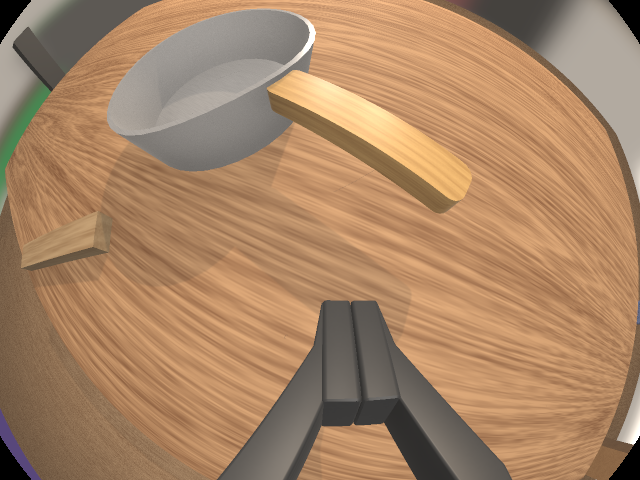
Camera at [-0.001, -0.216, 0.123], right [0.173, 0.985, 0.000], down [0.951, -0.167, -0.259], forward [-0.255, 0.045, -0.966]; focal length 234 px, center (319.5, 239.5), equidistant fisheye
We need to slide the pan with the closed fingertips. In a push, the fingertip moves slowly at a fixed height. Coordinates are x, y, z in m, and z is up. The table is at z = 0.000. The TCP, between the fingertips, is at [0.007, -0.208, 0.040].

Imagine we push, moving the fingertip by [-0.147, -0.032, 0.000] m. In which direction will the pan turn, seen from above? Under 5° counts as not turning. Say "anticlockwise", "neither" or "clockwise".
anticlockwise

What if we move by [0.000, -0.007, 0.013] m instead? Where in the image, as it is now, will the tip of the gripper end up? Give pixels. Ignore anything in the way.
[330, 327]

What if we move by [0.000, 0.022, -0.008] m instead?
[398, 305]
